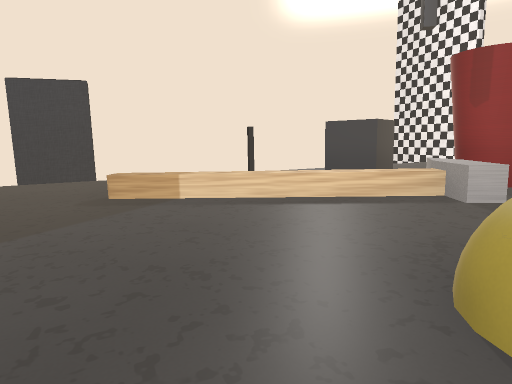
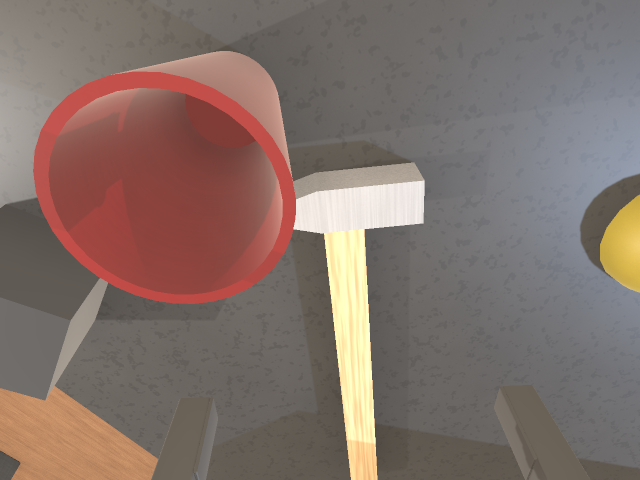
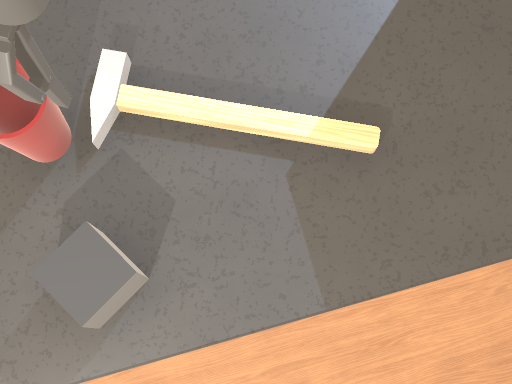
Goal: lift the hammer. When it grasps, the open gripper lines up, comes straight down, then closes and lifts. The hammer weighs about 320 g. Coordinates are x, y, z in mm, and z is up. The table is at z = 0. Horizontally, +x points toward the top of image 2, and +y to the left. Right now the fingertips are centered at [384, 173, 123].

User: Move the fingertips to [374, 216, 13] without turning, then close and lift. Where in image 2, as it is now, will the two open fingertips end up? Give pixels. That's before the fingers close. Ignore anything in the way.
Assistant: [171, 237] and [326, 231]

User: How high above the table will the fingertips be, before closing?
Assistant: 13 mm

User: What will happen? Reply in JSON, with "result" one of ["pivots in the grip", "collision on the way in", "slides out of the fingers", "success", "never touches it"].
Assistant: {"result": "collision on the way in"}

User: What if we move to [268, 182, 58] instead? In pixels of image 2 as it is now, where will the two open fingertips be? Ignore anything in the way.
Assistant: [247, 444] and [390, 438]

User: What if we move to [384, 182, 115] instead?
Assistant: [189, 383] and [454, 373]
